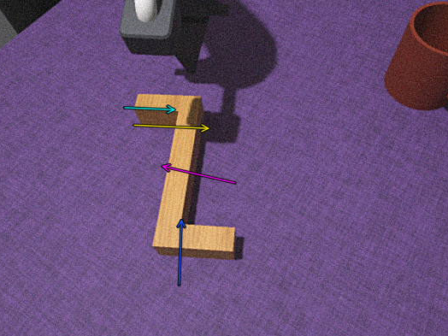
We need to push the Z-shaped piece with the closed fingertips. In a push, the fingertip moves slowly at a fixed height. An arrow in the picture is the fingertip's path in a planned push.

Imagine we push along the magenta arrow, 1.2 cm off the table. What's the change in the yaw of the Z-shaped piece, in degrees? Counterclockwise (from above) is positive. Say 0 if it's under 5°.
0
